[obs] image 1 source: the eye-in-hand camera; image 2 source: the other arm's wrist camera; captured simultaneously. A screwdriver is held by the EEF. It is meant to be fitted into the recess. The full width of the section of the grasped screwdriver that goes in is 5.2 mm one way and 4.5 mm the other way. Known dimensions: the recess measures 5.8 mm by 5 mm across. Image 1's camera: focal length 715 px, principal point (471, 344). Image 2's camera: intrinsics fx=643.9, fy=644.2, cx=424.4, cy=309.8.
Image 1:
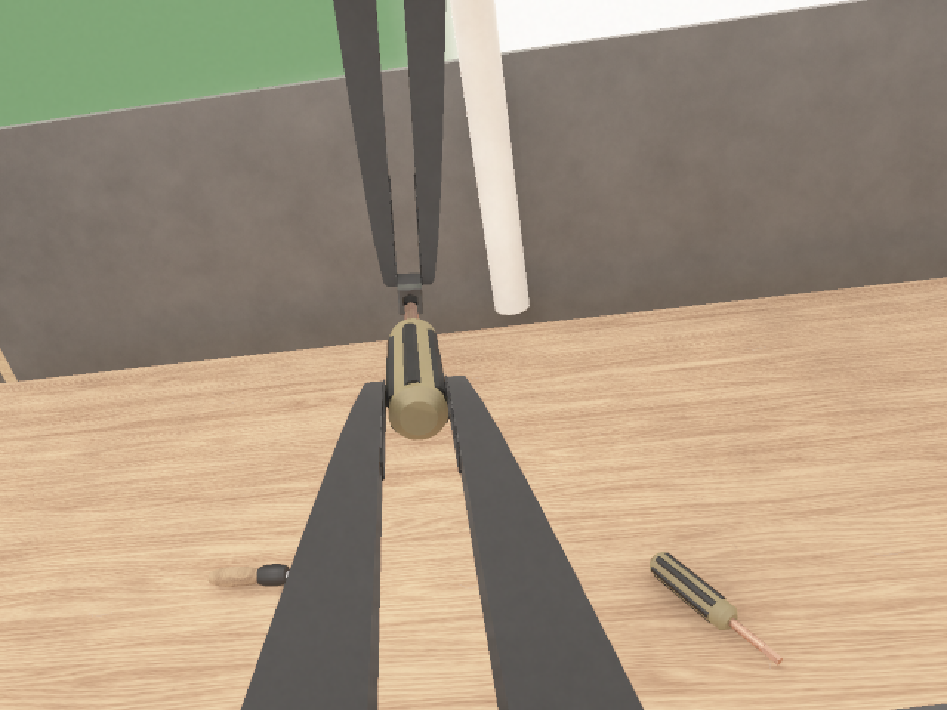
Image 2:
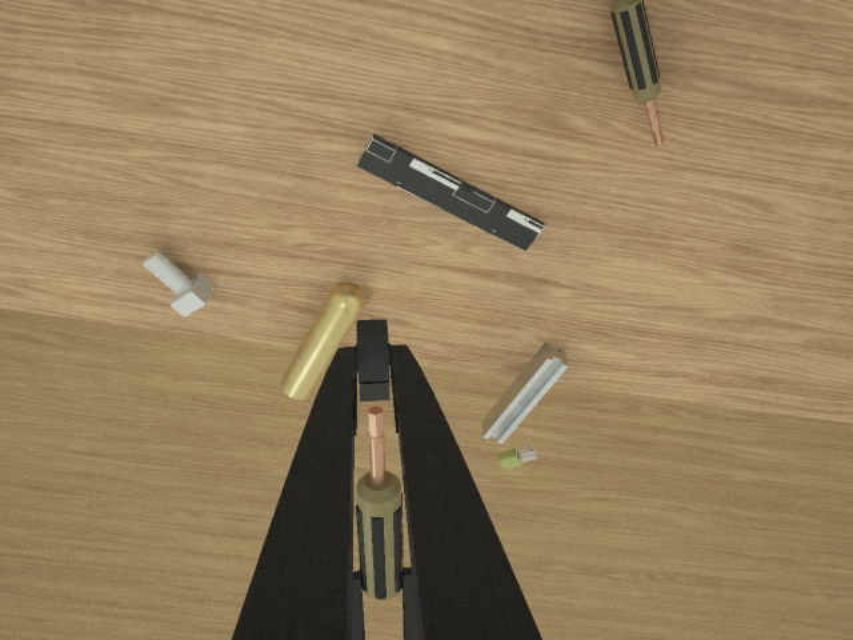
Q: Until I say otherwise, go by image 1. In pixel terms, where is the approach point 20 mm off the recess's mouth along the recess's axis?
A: (411, 318)
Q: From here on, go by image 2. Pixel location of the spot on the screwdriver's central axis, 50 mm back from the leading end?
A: (379, 515)
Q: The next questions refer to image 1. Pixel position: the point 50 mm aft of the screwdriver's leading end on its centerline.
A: (414, 357)
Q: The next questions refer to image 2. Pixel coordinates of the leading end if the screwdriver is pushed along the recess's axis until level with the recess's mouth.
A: (374, 391)
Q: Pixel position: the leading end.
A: (375, 410)
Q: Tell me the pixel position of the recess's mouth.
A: (374, 391)
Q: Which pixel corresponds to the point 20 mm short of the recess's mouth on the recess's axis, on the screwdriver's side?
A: (376, 438)
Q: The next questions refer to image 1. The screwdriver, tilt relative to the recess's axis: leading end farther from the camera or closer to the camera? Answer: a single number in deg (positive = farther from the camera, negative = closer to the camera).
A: 0
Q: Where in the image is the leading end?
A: (411, 308)
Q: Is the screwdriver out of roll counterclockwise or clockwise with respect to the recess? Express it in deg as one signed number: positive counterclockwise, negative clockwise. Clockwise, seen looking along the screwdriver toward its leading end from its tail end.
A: 0
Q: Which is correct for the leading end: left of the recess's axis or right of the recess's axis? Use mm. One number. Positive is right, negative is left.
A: 0
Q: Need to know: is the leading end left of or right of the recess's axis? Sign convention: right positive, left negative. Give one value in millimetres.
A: 0
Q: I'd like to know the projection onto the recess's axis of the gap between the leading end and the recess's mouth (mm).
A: 8 mm
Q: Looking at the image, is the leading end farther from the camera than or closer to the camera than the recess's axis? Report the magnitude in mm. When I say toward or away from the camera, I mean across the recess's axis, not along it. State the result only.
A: 0 mm
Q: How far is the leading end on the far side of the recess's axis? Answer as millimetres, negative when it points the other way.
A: 0
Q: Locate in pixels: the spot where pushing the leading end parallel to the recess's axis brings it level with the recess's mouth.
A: (410, 302)
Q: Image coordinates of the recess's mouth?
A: (410, 302)
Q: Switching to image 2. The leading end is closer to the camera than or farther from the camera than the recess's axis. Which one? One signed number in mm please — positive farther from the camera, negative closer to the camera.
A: 0
